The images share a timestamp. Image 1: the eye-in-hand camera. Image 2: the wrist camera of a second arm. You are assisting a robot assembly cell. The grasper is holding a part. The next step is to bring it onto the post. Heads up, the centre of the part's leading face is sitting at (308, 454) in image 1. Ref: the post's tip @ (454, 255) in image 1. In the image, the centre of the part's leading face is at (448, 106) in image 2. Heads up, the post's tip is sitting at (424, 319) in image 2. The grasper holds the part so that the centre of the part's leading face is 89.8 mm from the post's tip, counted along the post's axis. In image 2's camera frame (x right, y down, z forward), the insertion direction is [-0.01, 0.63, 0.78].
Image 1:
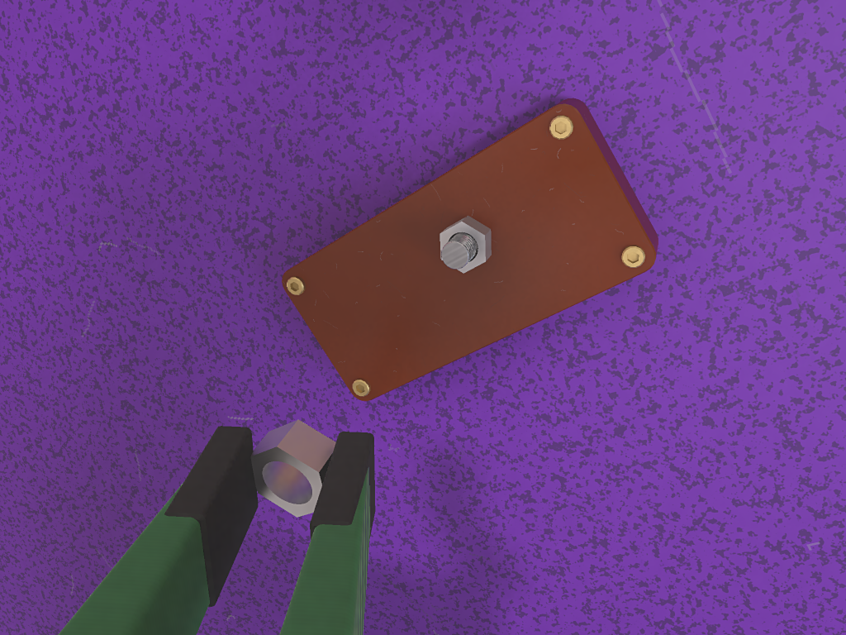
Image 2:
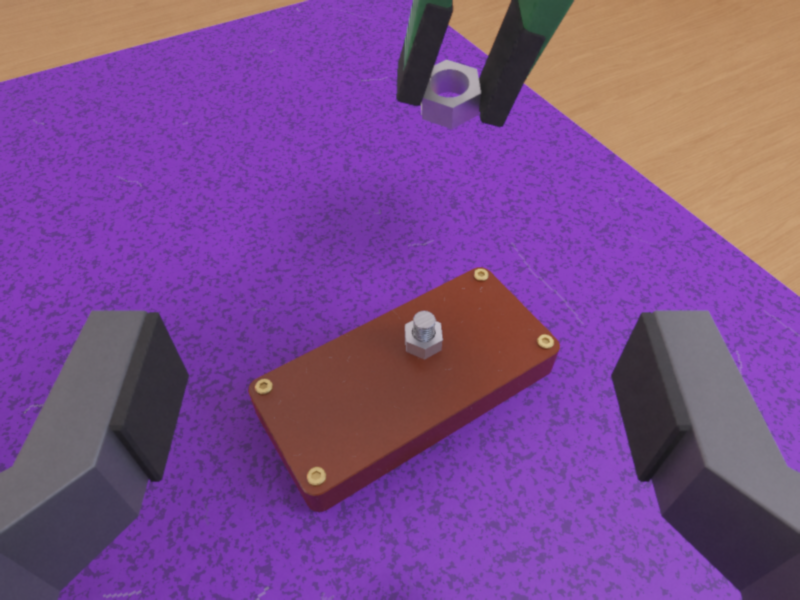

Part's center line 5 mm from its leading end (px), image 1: (293, 475)
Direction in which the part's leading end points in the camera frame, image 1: [0.36, -0.52, 0.78]
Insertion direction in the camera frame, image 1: [0.32, -0.36, 0.88]
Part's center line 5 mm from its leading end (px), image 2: (449, 89)
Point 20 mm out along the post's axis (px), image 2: (426, 282)
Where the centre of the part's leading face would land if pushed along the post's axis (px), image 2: (431, 334)
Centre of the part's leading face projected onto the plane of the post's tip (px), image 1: (462, 279)
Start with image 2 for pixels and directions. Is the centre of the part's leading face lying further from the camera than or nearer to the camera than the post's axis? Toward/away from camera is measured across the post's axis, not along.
Nearer
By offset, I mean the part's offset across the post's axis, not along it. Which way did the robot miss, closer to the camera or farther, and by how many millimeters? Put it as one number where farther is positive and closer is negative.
-6 mm
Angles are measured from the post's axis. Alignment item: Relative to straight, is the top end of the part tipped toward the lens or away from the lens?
The top end is tipped 11° toward the lens.
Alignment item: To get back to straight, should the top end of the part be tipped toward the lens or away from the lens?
The top end should be tipped 11° away from the lens.
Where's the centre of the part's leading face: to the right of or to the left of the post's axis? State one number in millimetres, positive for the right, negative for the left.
+3
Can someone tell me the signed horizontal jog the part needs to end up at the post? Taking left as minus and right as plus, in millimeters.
-3 mm
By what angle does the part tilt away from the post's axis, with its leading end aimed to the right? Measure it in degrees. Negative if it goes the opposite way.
+2
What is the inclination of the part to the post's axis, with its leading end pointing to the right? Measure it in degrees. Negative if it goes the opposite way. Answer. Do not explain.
+2
